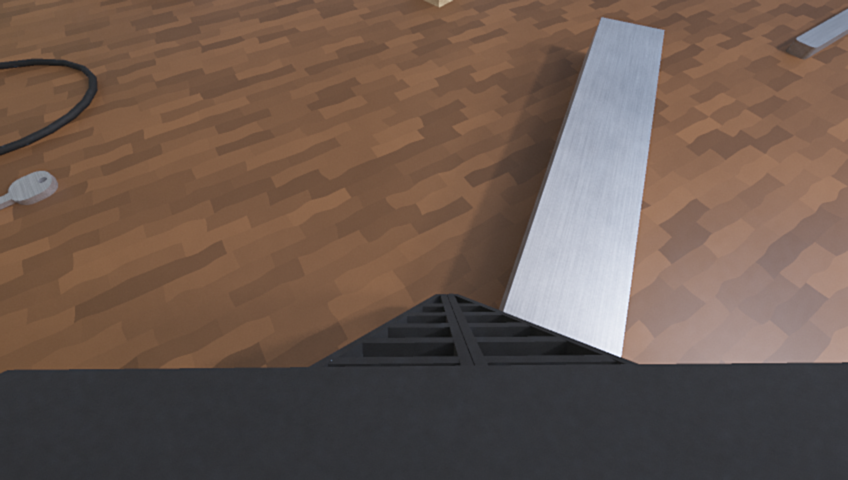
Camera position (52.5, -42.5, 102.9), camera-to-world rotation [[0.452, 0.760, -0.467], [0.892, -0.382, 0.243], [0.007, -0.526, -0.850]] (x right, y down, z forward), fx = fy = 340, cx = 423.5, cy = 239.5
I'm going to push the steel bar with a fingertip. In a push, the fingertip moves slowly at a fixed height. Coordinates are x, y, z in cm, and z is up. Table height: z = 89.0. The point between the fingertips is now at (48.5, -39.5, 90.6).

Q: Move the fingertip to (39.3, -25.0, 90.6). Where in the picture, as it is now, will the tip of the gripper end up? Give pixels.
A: (579, 74)

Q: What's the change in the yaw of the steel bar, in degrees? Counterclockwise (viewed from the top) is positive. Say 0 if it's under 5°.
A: 0

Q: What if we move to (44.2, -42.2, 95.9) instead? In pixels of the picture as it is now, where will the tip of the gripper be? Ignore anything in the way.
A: (303, 147)

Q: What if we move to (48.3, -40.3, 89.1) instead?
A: (423, 317)

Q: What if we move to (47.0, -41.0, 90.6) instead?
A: (394, 285)

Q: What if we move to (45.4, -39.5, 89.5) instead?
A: (412, 252)
